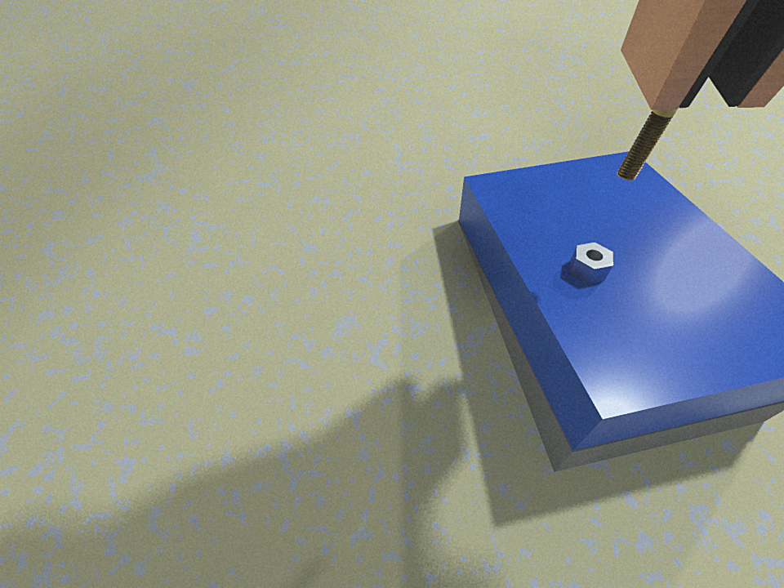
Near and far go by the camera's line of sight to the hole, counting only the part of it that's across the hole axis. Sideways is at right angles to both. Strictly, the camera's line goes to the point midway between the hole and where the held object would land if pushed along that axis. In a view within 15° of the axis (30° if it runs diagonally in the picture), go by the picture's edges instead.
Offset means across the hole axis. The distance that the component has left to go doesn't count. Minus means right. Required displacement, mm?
-2 mm
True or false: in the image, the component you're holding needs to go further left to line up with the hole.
False
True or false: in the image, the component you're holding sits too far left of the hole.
True
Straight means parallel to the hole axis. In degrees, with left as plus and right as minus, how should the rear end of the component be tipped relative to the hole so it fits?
+4.5°
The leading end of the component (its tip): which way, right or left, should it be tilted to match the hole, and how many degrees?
Right, 4.5°
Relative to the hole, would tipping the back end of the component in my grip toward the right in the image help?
No
